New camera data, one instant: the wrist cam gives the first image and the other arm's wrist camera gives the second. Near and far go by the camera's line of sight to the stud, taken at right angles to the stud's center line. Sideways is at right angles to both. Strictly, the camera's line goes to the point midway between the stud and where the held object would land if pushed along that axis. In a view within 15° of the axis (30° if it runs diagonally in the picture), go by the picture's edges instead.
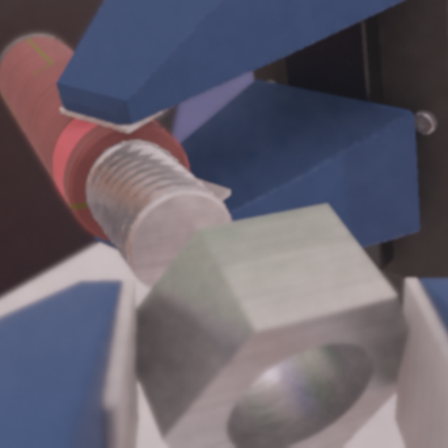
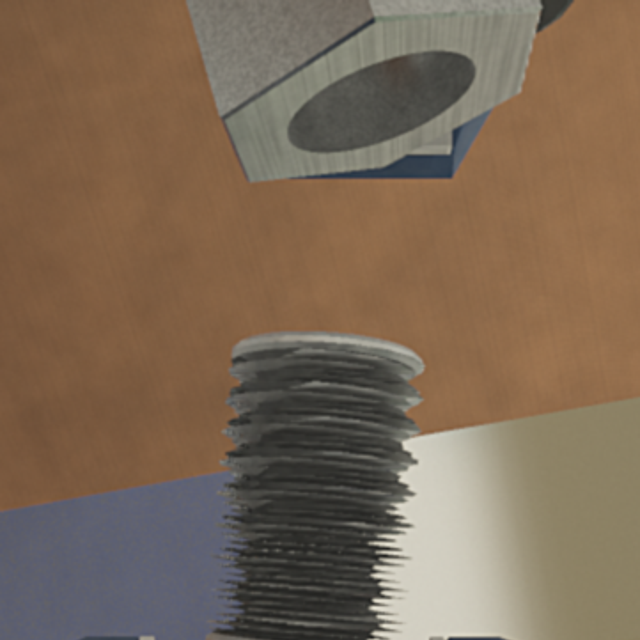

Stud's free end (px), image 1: (183, 244)
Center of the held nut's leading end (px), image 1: (244, 299)
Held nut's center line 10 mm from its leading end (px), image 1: (285, 371)
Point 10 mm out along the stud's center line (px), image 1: (210, 276)
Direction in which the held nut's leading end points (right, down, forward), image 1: [-0.37, -0.58, 0.73]
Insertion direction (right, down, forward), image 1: [-0.36, -0.27, 0.90]
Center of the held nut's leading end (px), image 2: (380, 105)
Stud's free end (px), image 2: (326, 353)
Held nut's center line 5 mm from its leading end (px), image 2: (363, 52)
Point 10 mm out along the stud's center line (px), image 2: (335, 235)
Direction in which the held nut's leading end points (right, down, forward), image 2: [0.26, 0.95, -0.17]
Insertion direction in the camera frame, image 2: [-0.09, 0.98, -0.15]
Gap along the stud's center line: 21.7 mm
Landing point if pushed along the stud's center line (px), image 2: (361, 356)
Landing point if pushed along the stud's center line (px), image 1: (178, 225)

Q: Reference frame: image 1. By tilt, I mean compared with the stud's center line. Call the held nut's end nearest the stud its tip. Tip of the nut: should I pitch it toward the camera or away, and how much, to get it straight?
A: Away, 18°

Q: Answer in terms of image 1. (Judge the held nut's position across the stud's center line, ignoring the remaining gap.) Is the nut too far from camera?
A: No

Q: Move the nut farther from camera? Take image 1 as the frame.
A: Yes

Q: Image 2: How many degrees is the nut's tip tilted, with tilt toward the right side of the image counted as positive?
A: 20°
